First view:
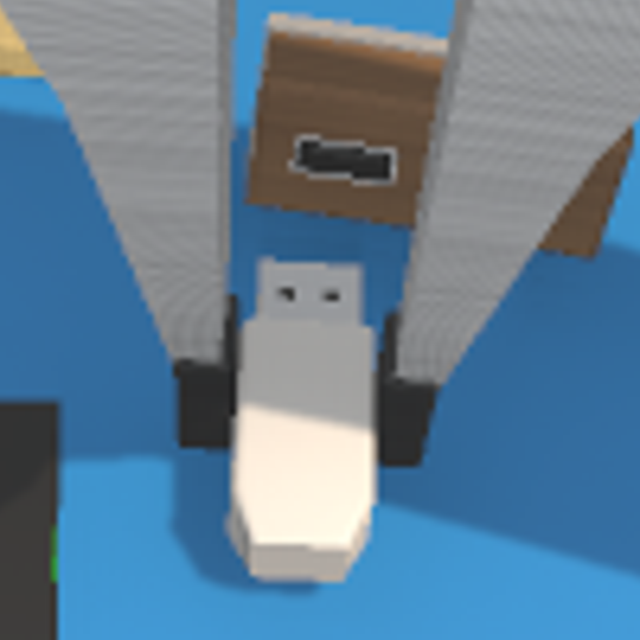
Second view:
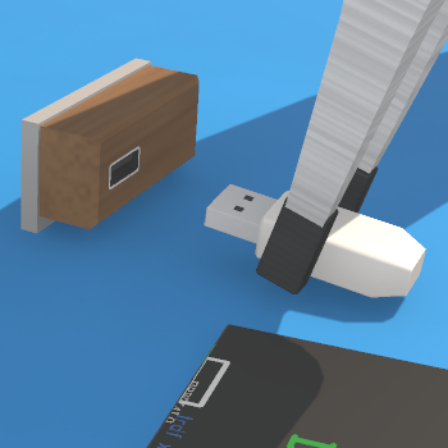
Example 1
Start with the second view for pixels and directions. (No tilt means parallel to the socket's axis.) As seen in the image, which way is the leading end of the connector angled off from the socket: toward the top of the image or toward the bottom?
top

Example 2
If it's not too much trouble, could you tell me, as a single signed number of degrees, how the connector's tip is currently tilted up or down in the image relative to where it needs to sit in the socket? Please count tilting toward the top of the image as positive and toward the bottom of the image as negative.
+5°

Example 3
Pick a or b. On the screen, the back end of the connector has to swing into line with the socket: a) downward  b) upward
b

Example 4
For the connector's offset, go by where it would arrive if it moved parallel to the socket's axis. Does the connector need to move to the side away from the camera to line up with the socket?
Yes

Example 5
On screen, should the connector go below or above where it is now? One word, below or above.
above

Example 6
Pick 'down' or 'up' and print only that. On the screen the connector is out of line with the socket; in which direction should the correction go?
up

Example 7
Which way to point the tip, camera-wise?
Away from the camera.

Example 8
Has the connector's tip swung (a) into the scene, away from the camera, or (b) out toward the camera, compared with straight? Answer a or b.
b

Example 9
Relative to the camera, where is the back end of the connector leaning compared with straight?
Away from the camera
